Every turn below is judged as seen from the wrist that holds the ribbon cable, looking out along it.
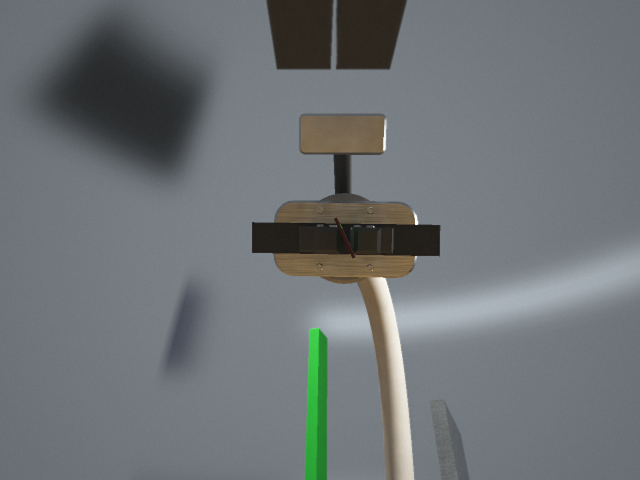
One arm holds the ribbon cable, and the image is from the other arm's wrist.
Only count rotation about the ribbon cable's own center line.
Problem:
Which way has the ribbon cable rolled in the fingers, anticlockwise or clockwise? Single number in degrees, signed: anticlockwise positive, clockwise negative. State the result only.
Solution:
-26
